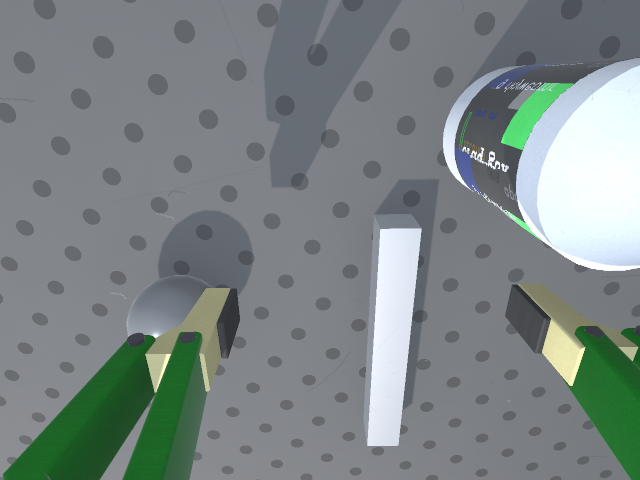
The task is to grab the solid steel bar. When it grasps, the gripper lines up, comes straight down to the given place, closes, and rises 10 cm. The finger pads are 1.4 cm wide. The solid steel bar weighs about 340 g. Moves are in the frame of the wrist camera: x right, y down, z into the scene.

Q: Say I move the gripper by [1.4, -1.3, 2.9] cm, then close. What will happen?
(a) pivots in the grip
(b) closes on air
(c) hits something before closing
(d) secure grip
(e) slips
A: d
